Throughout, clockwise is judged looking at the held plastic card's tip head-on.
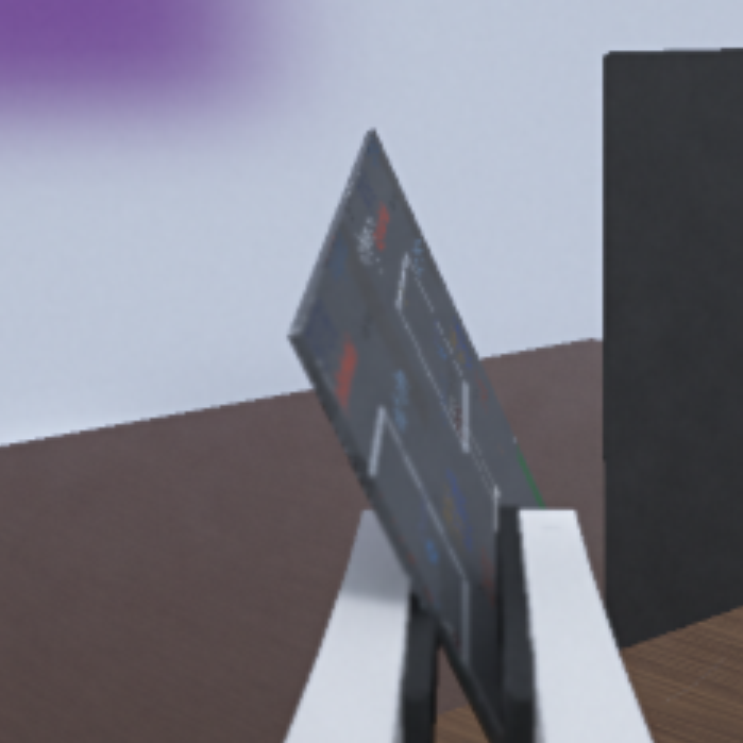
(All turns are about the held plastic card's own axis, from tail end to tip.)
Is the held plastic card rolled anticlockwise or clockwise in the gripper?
Clockwise
